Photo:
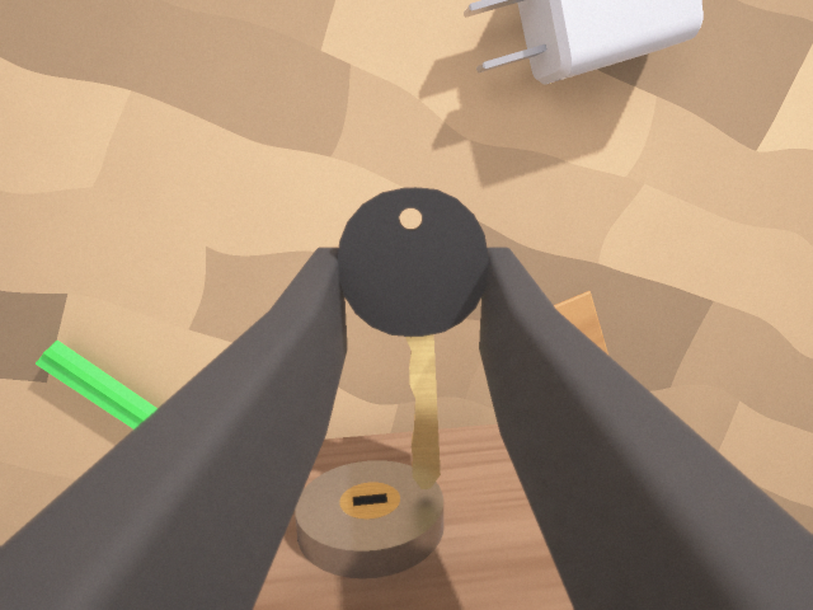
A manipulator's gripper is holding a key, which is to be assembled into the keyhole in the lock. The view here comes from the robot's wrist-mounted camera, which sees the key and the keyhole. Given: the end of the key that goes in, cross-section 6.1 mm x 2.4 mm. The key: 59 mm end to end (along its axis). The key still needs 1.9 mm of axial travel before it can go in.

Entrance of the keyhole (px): [370, 499]
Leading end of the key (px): [425, 485]
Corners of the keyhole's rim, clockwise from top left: [352, 496], [386, 493], [388, 502], [353, 506]
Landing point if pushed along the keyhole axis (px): [425, 493]
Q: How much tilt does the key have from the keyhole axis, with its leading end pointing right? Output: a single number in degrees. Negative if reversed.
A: 2.0
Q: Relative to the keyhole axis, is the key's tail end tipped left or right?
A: Left
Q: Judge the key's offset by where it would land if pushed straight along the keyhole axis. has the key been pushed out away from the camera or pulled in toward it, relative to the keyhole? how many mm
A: pushed out away from the camera, 1.2 mm
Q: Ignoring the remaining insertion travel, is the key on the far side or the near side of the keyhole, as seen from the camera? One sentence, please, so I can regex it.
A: It is on the far side.
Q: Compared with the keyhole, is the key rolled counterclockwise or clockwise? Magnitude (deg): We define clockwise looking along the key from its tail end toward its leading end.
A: Clockwise, 8.3°
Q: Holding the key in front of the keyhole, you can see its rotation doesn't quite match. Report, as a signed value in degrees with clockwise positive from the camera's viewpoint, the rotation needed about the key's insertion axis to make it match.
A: -8.3 degrees
